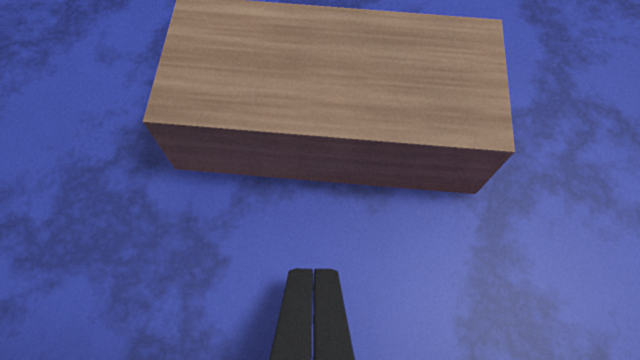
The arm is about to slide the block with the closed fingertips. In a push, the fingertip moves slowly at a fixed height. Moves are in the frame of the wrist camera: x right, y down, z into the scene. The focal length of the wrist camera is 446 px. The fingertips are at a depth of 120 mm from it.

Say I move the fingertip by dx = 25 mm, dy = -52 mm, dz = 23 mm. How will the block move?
It slides, and turns counterclockwise by about 30° (seen from above).

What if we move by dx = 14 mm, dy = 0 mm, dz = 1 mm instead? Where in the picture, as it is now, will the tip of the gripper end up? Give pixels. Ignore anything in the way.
(363, 273)

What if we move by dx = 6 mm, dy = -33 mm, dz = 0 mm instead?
(336, 152)

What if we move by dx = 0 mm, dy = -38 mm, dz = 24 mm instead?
(314, 140)
